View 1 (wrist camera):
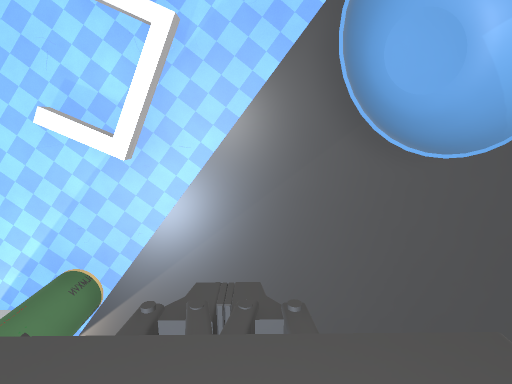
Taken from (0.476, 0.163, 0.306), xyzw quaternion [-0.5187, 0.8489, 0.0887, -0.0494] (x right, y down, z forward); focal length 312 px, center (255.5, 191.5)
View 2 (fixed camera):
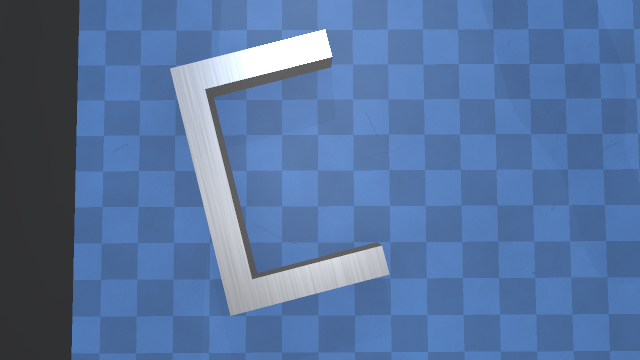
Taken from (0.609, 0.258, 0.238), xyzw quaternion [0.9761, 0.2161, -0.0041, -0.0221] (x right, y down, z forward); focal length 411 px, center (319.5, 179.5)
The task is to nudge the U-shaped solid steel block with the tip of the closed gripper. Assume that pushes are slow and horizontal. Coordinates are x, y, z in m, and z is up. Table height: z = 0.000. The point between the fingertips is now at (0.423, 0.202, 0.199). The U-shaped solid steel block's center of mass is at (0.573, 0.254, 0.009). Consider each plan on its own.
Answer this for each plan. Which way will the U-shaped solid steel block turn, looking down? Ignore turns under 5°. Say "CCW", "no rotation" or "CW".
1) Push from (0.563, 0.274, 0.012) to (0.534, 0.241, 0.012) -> CCW
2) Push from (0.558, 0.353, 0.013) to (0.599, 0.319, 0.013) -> CW
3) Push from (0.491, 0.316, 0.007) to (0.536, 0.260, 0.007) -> CCW
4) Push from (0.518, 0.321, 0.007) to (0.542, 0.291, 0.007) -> no rotation
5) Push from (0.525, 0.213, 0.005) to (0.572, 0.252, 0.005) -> no rotation
